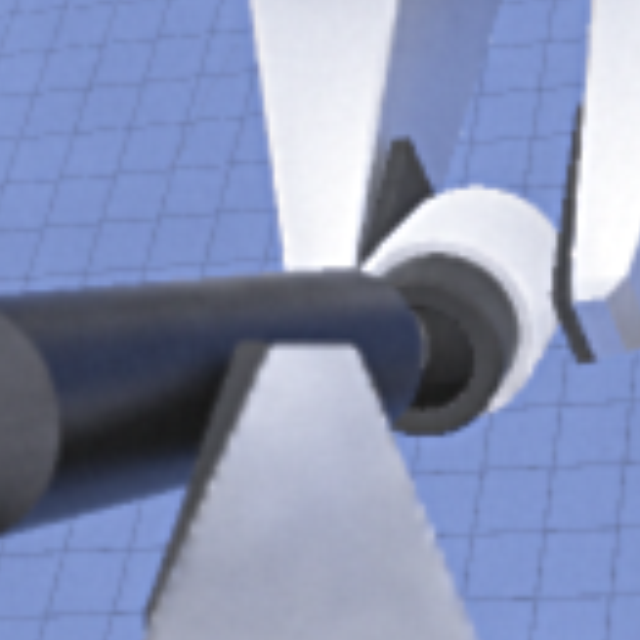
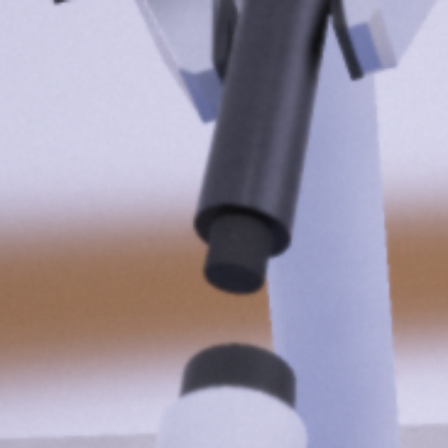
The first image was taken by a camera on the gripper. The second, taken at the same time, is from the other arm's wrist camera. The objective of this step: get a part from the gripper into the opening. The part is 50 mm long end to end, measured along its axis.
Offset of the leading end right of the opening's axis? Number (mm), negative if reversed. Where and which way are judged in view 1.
+0.1
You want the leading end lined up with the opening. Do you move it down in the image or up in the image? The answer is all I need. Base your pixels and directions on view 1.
Down
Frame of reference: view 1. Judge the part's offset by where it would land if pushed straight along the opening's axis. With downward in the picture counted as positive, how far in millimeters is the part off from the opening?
-4.6 mm
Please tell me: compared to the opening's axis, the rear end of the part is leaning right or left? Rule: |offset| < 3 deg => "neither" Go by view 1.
Left
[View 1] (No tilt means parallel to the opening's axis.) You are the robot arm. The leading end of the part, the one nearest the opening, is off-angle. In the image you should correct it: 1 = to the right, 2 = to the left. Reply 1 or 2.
2
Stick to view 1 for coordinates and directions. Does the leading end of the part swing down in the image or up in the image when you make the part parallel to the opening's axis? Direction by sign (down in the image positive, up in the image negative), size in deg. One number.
-12.5
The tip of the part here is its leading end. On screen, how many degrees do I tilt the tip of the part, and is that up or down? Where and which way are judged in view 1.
12.5°, up
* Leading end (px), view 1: (381, 347)
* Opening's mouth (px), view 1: (418, 359)
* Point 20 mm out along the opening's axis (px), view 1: (350, 452)
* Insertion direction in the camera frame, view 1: [0.13, -0.23, 0.96]
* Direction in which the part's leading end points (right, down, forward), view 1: [0.29, -0.01, 0.96]
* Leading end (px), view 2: (233, 279)
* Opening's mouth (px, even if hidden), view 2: (240, 378)
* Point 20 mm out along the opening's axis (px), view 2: (255, 259)
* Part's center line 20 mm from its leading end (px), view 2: (260, 144)
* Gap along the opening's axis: 11.6 mm
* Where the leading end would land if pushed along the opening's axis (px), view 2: (223, 352)
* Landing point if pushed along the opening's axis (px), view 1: (418, 300)
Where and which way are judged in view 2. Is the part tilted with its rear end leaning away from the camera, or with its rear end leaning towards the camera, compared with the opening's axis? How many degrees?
15.7 deg towards
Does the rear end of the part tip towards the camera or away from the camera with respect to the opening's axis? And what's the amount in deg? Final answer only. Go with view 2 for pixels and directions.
15.7 deg towards
